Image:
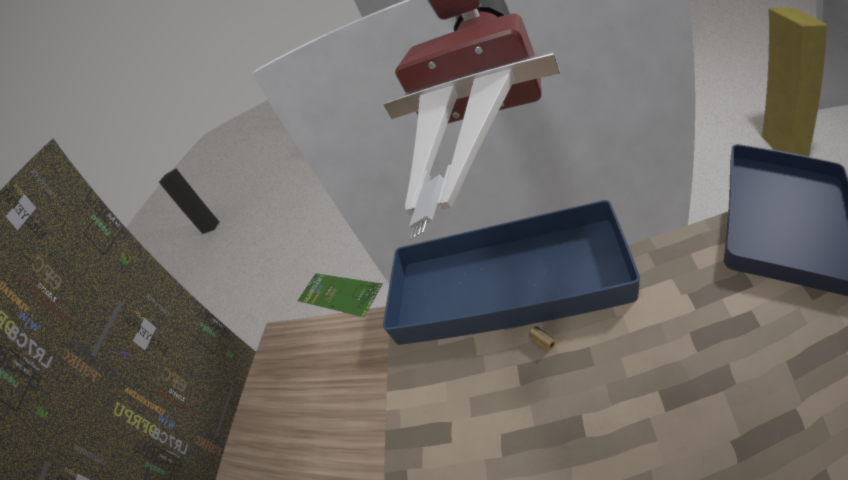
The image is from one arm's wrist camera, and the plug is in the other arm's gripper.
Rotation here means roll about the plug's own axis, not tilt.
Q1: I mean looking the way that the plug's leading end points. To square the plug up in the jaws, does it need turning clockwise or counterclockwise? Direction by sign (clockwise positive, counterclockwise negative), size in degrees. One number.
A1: -22
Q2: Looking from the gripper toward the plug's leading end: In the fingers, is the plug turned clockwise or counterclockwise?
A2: clockwise
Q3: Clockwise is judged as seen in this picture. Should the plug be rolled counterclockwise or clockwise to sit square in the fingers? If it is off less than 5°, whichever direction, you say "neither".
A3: clockwise
